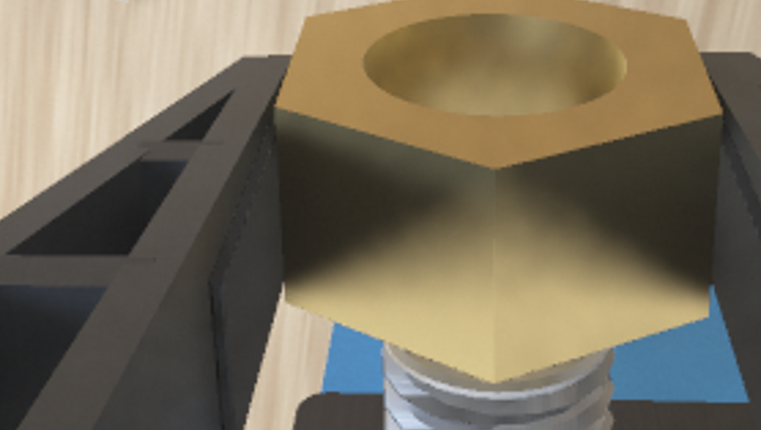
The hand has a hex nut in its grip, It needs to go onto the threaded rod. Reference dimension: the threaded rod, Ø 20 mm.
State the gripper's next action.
It's lined up and straight, so push it straight on.
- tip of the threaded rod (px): (494, 317)
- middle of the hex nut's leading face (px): (492, 249)
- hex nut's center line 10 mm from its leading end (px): (492, 140)
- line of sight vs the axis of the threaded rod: 57°
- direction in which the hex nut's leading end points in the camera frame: [0.04, 0.94, 0.33]
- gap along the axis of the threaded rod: 6.5 mm
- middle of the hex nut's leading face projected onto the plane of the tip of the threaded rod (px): (493, 317)
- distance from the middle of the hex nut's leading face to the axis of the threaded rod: 0.2 mm
